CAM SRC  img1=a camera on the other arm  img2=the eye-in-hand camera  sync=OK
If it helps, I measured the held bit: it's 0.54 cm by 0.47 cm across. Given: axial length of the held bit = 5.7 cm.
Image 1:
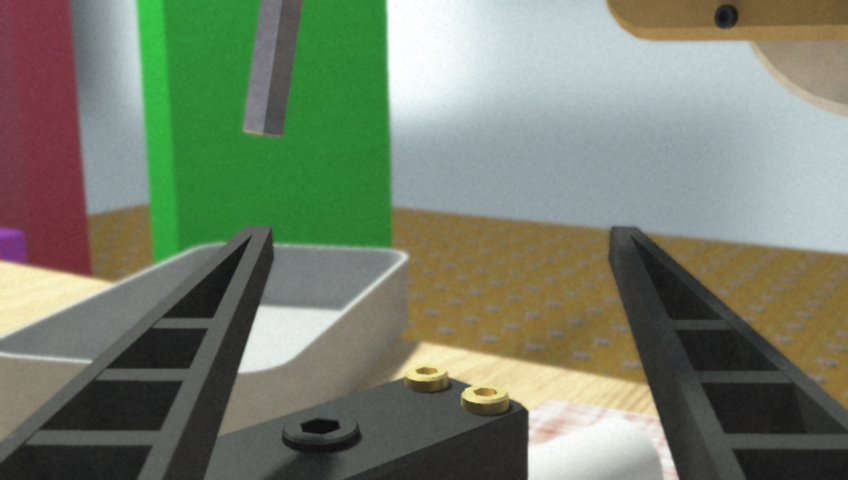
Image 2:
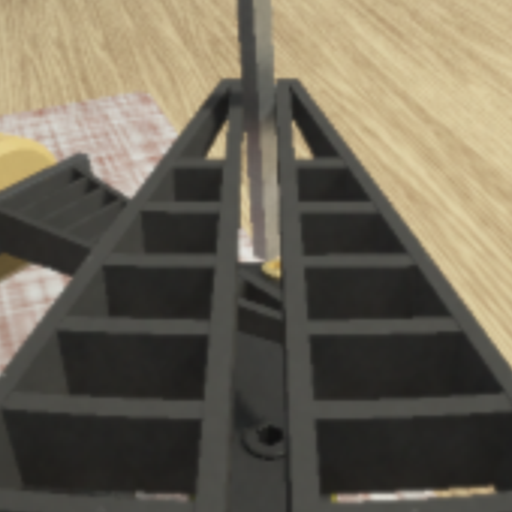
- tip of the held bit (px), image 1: (262, 134)
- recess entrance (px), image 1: (320, 425)
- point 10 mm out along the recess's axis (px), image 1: (318, 353)
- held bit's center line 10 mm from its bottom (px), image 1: (274, 50)
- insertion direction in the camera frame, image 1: [0.01, 0.98, 0.20]
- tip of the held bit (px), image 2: (266, 251)
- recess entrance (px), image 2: (269, 435)
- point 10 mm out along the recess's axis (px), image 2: (270, 400)
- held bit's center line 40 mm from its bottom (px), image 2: (256, 56)
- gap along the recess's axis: 39.2 mm
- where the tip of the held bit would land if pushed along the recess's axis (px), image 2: (265, 407)
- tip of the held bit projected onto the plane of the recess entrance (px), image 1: (276, 442)
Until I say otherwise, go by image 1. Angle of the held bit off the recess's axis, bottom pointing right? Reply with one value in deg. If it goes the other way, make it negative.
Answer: -11
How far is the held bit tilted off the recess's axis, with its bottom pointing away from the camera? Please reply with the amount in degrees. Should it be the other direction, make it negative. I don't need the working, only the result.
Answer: -4
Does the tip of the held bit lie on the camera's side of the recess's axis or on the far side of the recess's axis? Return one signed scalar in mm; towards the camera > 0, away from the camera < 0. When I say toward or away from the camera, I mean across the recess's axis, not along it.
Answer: +4.6
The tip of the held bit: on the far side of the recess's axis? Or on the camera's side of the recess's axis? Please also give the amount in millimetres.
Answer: camera's side, 4.6 mm
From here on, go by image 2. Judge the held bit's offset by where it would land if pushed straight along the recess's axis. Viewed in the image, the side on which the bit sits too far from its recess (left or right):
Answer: Left
